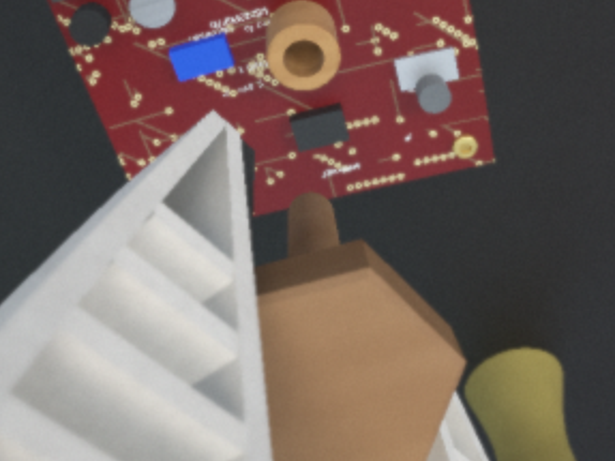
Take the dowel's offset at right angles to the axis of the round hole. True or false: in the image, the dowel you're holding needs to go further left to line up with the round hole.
False

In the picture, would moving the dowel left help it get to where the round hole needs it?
No

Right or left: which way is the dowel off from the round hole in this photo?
It's off to the left.

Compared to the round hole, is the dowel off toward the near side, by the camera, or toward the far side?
Toward the near side, 0.9 mm.

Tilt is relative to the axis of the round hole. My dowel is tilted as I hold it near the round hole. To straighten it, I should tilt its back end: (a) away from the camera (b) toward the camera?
a
